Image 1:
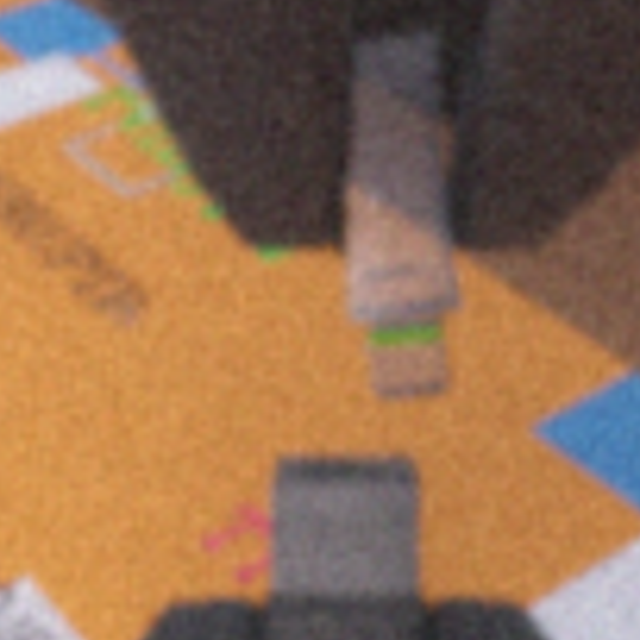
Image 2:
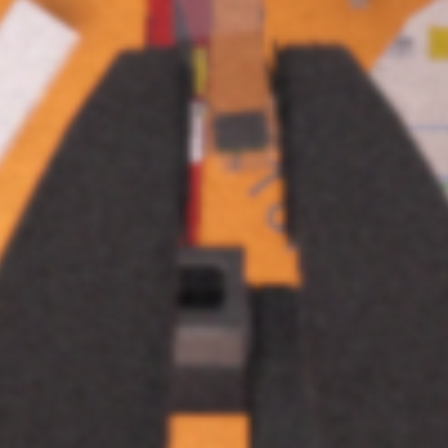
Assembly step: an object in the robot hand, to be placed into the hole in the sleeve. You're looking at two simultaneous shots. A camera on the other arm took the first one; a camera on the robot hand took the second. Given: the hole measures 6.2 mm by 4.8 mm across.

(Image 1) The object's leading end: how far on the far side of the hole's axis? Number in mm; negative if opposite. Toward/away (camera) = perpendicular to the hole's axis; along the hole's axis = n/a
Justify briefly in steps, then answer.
Image 1: tip at [410, 391], hole at [345, 468]
Image 2: tip at [246, 154], hole at [195, 285]
Let g be the gap along the axis, d the offset away from image 1's camera, and s the offset to the right in image 1
s ≈ 5.0 mm
In image 1 it looks 6.0 mm out along the axis: 0.97 g + 0.23 d = 6.0
In image 2 it looks 12.5 mm out along the axis: 0.41 g + 0.91 d - 0.12 s = 12.5
Solving: g = 3.1 mm, d = 13.0 mm
=> 13.0
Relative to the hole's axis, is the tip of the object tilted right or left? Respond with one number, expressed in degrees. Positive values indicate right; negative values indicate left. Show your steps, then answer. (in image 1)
Tip at [410, 391]
20 mm back along its center line: [387, 142]
If it were straight, that would be at [410, 141]
The difference has a component of 23.2 px left
At about 12.6 px/mm, that's 23.2 / 12.6 = 1.8 mm
Its rear end leans asin(1.8 / 20) = 5° that way, so its tip points right
=> 5
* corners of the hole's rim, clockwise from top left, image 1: [302, 460], [387, 460], [388, 476], [301, 476]
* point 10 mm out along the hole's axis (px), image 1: [345, 330]
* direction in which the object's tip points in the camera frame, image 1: [0.09, 1.00, 0.03]
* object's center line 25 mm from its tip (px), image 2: [220, 23]
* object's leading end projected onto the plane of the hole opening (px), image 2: [246, 168]
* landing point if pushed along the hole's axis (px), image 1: [410, 429]
